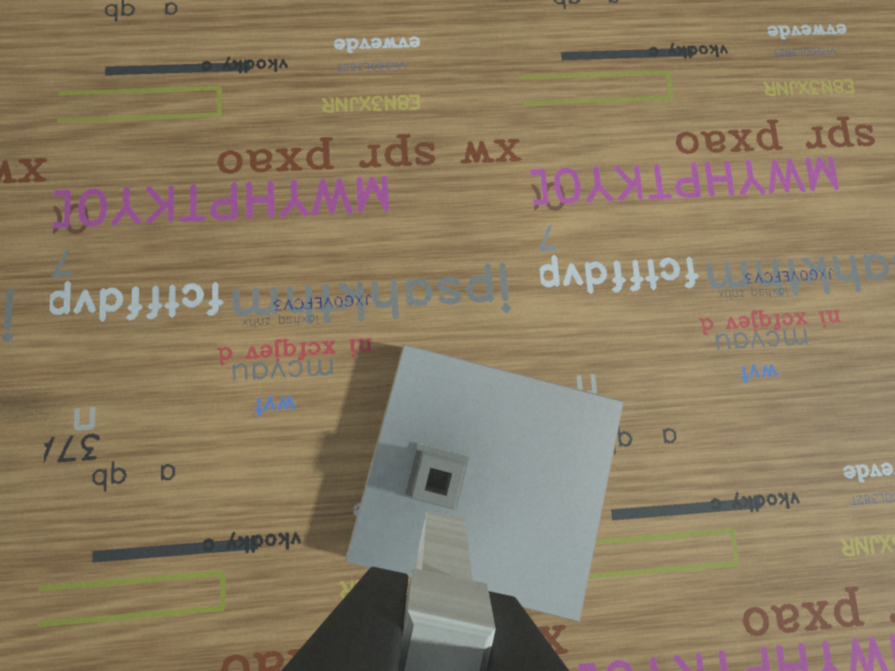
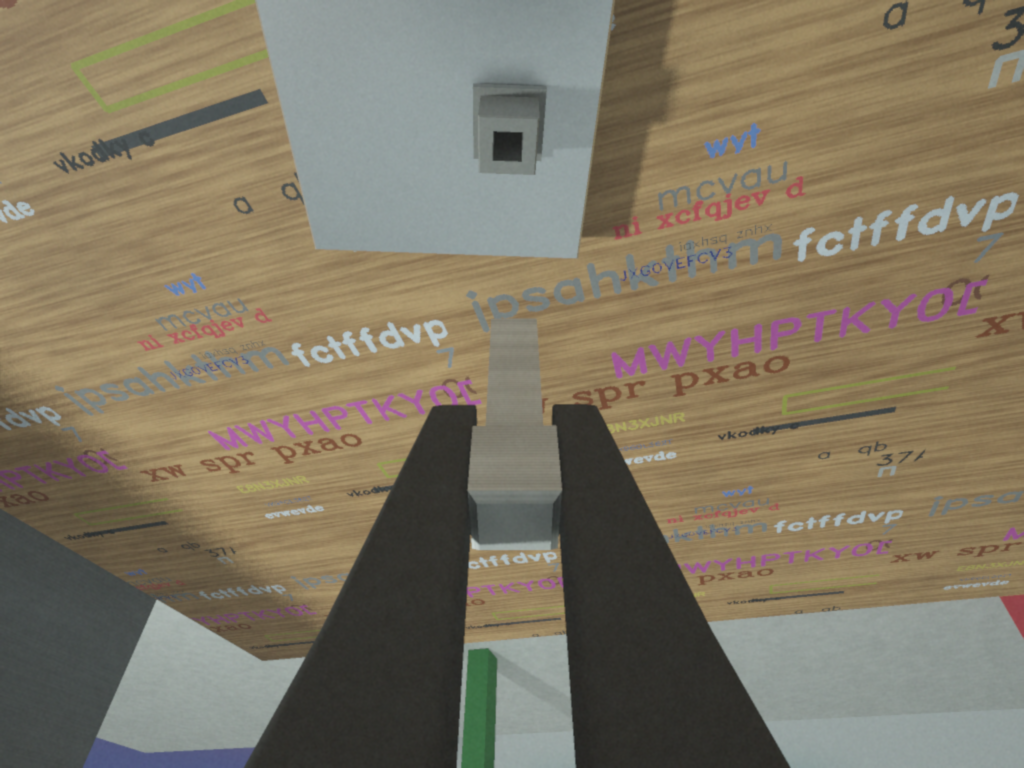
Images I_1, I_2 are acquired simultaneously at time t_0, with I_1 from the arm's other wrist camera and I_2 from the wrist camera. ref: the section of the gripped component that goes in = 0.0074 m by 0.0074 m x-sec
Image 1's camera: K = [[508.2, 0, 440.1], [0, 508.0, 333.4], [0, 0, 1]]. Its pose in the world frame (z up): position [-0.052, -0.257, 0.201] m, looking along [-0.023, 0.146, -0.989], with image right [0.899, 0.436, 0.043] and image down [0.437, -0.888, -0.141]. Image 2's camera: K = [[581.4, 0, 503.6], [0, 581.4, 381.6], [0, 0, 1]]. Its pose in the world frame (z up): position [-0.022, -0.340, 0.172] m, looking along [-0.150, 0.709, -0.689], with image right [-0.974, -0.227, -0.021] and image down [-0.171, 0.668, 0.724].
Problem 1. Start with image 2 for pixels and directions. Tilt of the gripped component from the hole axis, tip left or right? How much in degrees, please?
0°

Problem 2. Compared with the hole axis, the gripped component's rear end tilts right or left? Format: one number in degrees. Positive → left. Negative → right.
0

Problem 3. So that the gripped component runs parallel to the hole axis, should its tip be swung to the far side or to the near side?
Near side

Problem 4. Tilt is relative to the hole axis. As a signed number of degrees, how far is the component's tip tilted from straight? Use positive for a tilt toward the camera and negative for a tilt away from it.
-8°

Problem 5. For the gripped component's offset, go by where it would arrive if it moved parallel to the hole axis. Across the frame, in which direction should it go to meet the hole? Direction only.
left

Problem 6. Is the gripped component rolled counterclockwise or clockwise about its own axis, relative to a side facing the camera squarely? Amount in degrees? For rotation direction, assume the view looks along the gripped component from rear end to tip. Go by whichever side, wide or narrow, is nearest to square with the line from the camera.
0°
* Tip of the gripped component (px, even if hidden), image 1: (441, 532)
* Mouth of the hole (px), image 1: (438, 481)
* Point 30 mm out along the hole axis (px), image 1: (442, 497)
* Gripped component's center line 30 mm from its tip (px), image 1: (442, 620)
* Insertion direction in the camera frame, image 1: [-0.04, 0.14, 0.99]
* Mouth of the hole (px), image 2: (507, 146)
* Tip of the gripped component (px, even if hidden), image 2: (514, 336)
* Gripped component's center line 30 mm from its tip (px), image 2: (514, 466)
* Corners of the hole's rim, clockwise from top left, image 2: (492, 131), (523, 132), (522, 161), (492, 160)
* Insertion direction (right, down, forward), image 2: [0.02, -0.72, 0.69]
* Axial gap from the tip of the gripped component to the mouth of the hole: 71.2 mm
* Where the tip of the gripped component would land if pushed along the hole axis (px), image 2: (516, 147)
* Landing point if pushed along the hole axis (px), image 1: (431, 479)

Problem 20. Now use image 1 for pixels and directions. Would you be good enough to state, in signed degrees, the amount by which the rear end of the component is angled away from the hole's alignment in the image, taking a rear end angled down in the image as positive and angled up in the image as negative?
+8°

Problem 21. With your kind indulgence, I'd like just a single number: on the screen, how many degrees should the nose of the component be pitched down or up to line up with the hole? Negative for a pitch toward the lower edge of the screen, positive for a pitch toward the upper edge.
-8°
